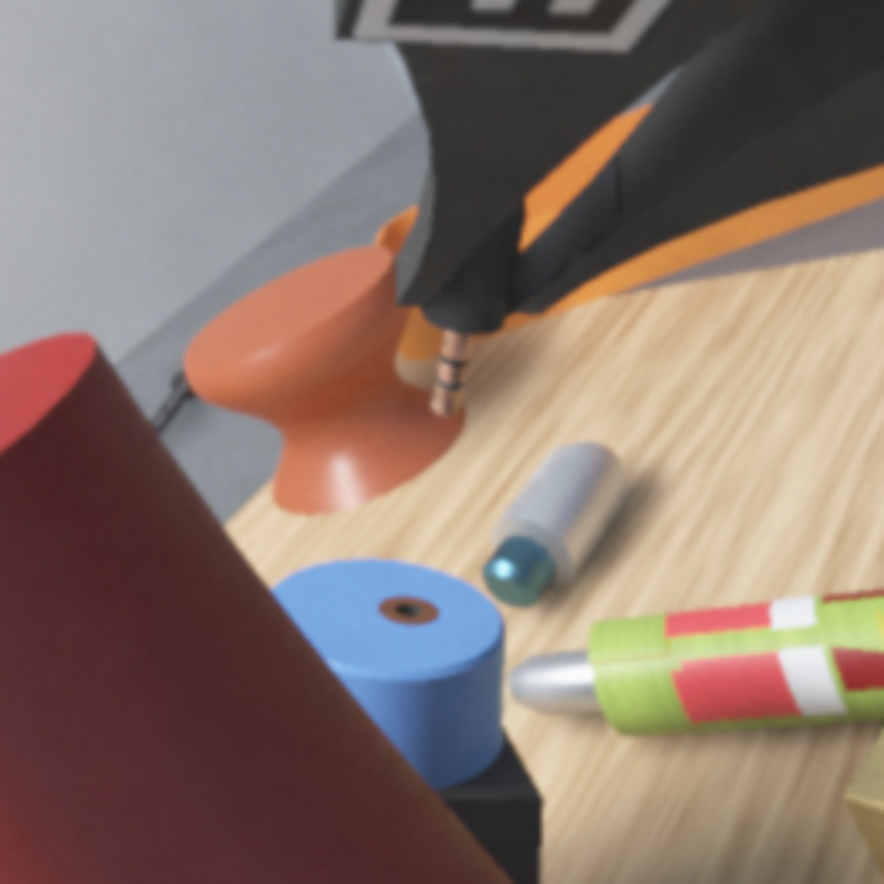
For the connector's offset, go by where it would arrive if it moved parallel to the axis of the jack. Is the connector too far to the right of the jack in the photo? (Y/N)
Y
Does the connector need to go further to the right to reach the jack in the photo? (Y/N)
N
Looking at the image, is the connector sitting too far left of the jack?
No
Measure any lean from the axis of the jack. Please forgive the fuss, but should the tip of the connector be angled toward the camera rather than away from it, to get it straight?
Yes
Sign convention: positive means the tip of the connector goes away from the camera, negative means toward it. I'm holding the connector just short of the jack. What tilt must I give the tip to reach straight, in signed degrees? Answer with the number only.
-10
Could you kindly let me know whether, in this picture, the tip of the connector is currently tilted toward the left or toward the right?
The tip is tilted toward the left.
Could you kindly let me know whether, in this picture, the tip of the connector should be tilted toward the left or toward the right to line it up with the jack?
The tip should be tilted toward the right.
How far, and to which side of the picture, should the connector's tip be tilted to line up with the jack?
8° to the right
